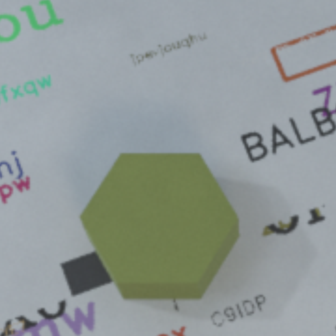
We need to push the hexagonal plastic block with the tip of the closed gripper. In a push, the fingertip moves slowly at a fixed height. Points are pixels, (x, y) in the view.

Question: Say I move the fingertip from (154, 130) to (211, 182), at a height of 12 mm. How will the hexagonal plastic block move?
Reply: It slides, and turns clockwise by about 25° (seen from above).
